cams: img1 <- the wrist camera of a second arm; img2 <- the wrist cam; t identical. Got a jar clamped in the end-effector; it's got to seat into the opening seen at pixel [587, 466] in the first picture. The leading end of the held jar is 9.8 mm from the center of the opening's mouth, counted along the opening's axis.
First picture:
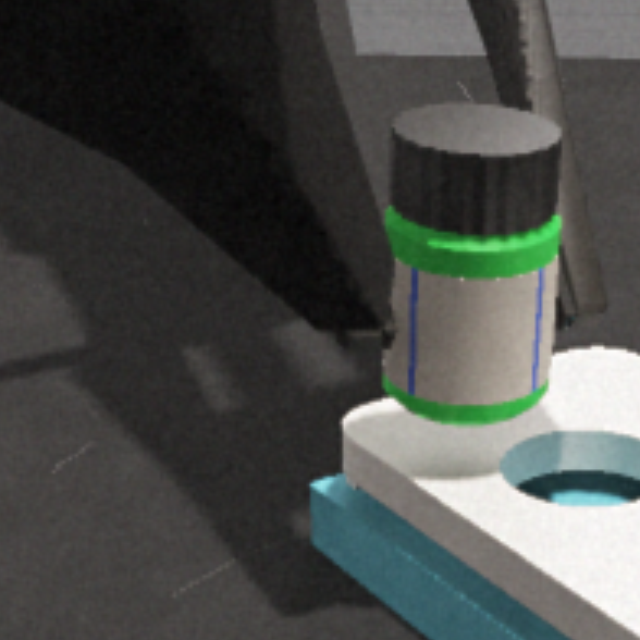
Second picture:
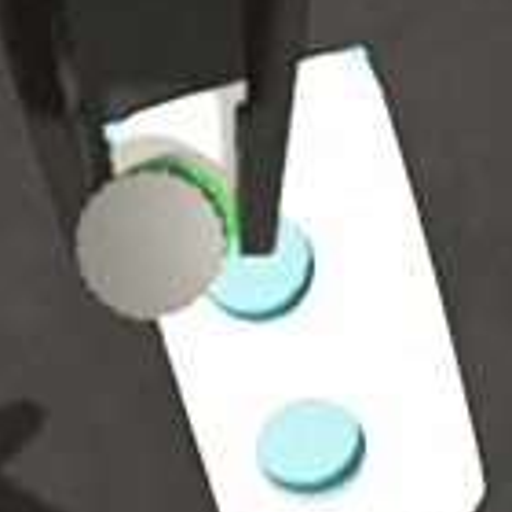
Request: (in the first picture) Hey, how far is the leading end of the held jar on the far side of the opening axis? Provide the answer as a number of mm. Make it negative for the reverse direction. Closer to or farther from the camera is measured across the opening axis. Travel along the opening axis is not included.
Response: 6.3

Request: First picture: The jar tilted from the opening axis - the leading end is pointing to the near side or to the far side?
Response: far side

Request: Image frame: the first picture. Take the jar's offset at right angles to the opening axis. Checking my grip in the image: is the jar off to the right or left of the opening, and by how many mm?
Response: Left, 19.2 mm

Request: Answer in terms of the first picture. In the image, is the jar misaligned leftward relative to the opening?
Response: Yes
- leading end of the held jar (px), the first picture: (466, 391)
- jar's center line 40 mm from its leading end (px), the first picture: (476, 150)
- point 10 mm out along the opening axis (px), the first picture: (590, 408)
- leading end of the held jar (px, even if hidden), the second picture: (180, 211)
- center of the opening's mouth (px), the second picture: (256, 266)
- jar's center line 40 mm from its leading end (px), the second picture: (153, 243)
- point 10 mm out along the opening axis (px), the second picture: (255, 271)
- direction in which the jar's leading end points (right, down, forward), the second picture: [0.07, -0.25, 0.96]
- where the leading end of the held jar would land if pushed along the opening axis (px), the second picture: (185, 210)
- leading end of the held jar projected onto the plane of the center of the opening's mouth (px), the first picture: (466, 447)
